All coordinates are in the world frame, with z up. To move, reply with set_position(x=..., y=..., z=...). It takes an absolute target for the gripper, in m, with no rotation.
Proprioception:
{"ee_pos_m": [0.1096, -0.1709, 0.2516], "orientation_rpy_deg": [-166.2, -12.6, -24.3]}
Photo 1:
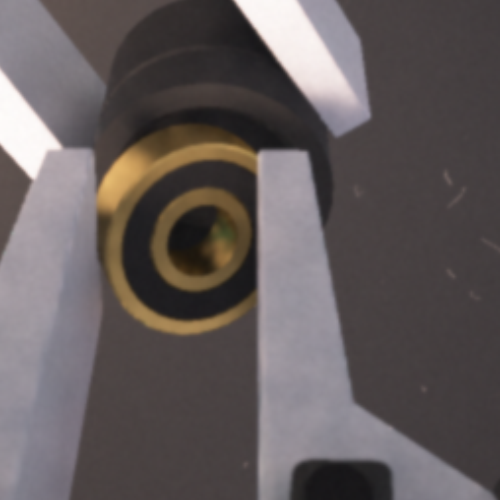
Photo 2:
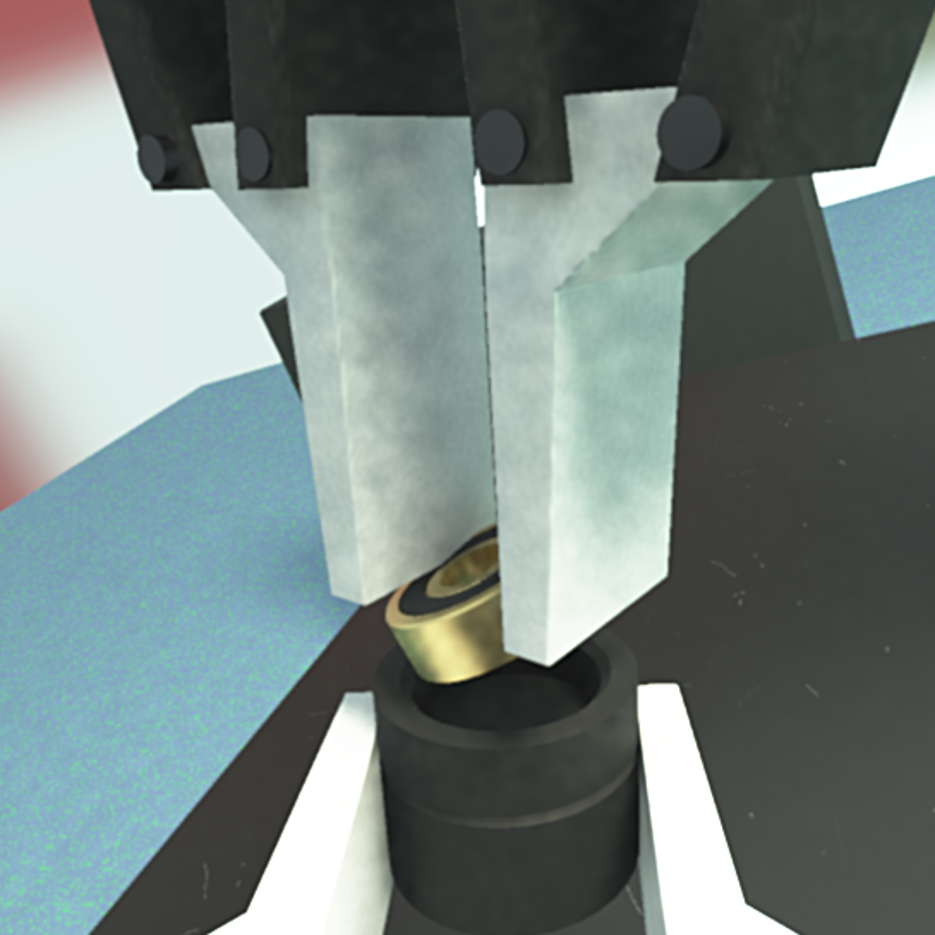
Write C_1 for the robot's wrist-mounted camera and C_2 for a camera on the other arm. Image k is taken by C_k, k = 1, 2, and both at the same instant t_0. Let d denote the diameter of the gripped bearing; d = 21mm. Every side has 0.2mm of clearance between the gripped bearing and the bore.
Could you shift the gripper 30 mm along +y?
set_position(x=0.1096, y=-0.1409, z=0.2516)
